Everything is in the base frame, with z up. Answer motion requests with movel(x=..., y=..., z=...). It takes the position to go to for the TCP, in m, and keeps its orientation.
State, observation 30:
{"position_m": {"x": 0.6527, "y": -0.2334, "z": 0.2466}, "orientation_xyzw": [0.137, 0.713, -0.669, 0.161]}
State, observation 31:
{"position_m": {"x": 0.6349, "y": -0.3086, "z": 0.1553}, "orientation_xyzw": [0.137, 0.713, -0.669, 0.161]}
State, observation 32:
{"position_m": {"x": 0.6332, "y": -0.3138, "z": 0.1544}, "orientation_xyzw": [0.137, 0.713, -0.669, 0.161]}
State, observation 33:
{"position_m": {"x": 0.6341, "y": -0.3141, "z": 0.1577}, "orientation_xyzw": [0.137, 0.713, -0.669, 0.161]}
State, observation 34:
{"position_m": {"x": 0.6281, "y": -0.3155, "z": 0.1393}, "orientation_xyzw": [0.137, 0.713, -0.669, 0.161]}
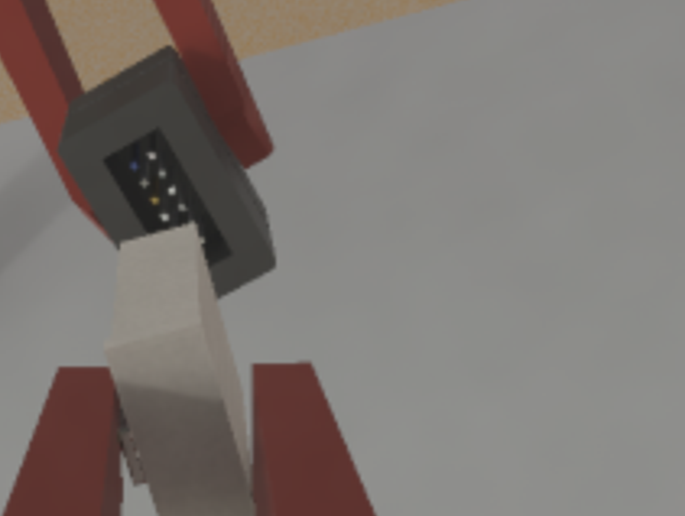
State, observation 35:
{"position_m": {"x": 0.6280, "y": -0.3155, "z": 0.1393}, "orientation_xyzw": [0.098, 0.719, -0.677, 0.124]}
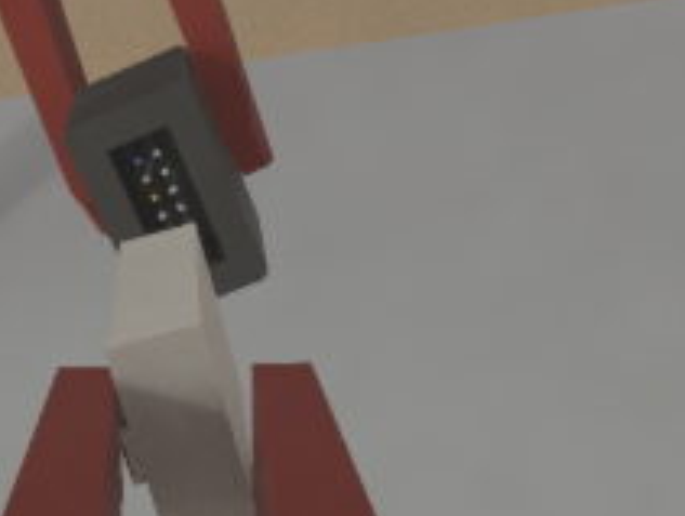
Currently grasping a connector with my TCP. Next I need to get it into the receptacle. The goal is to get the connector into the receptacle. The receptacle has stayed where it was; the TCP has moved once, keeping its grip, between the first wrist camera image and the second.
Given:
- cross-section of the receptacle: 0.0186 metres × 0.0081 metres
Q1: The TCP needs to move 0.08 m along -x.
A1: movel(x=0.5480, y=-0.3155, z=0.1393)
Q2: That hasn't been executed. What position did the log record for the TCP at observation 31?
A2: {"x": 0.6349, "y": -0.3086, "z": 0.1553}
